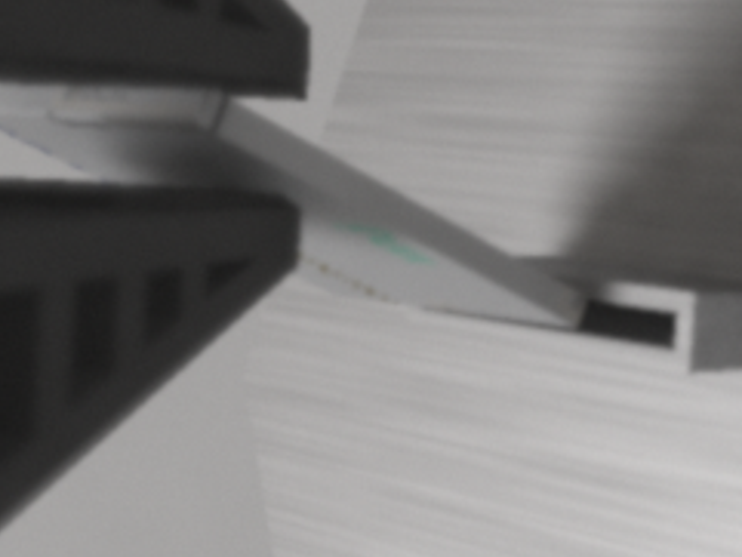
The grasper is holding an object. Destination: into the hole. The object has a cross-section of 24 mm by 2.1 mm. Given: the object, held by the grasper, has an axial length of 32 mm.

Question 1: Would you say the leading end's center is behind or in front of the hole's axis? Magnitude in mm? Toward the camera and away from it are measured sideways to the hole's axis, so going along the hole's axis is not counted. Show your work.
Leading end at (456, 297), hole at (541, 310)
Gap along the axis ≈ 0.7 mm
Pushed straight in, it lands at (464, 297)
Its miss has a component of 76.5 px away from the viewer
Scale that way ≈ 10.12 px/mm
Offset = 76.5 / 10.12 = 7.6 mm
Final answer: behind, 7.6 mm

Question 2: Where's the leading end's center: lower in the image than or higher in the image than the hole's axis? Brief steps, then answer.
Leading end at (456, 297), hole at (541, 310)
Gap along the axis ≈ 0.7 mm
Pushed straight in, it lands at (464, 297)
Its miss has a component of 13.8 px toward the top of the picture
Scale that way ≈ 14.96 px/mm
Offset = 13.8 / 14.96 = 0.9 mm
Final answer: higher

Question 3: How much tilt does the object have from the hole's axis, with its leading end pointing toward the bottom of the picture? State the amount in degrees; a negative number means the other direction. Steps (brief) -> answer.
Leading end at (456, 297)
30 mm back along its center line: (104, 113)
If it were straight, that would be at (54, 303)
The difference has a component of 188.7 px toward the top of the picture
At about 17.48 px/mm, that's 188.7 / 17.48 = 10.8 mm
Its back end leans asin(10.8 / 30) = 21° that way, so its leading end points toward the bottom of the picture
Final answer: 21

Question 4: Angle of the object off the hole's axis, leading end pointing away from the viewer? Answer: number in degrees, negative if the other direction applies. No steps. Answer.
4
